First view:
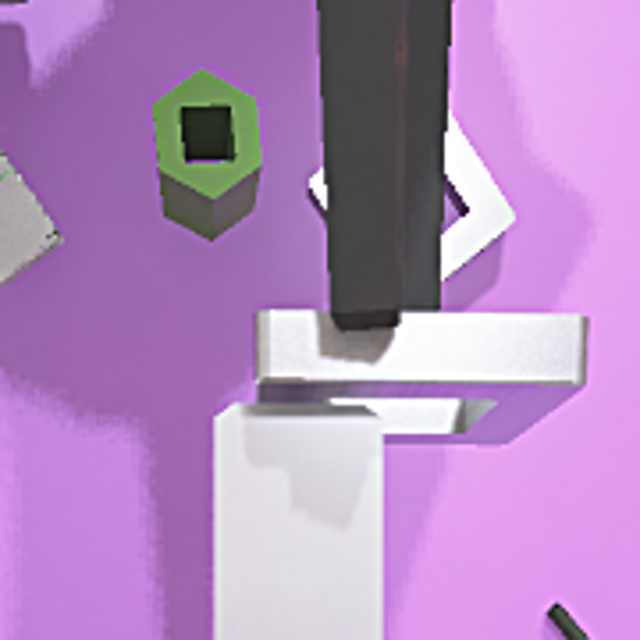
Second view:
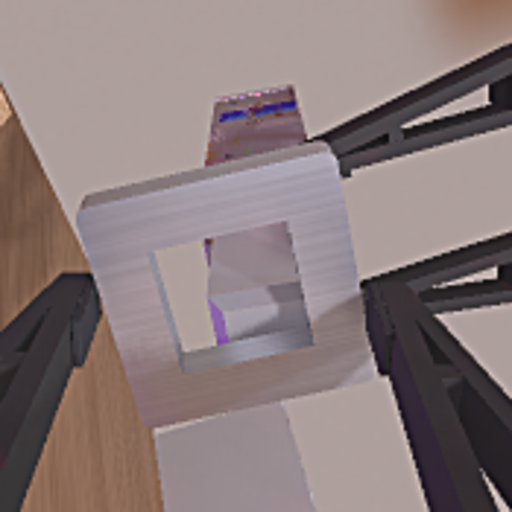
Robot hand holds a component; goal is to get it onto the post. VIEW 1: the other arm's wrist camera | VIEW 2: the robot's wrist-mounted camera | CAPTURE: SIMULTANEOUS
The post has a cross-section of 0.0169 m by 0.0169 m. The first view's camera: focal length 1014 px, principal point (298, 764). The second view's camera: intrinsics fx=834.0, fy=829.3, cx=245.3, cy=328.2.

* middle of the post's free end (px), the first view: (298, 419)
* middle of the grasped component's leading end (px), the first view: (400, 418)
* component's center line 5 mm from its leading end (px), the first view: (400, 371)
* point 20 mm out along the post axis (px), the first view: (298, 227)
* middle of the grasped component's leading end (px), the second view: (231, 281)
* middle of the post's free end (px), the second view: (275, 345)
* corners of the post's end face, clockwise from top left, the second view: (222, 312), (313, 297), (326, 376), (239, 390)
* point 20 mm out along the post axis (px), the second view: (280, 420)
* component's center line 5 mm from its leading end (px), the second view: (232, 296)
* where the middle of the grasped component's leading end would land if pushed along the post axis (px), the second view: (231, 278)
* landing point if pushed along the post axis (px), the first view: (399, 429)
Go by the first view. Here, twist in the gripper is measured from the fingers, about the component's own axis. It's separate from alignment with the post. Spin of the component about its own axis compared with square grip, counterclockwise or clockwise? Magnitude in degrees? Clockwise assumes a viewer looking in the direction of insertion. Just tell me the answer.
counterclockwise, 14.6 degrees
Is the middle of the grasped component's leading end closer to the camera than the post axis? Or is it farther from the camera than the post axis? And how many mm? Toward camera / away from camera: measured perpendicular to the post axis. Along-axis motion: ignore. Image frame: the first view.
farther, 4.8 mm
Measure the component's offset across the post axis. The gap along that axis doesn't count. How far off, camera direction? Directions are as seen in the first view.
4.8 mm too far from the camera.
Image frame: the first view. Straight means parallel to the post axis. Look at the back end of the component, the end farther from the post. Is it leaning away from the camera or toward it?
Toward it
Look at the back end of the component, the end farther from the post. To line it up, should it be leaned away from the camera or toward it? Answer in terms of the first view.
Away
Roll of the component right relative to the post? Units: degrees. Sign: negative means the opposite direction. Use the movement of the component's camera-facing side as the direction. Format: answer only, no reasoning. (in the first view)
+2.6
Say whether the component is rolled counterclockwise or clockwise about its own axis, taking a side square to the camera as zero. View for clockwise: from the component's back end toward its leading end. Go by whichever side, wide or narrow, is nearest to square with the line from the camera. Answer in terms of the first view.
counterclockwise
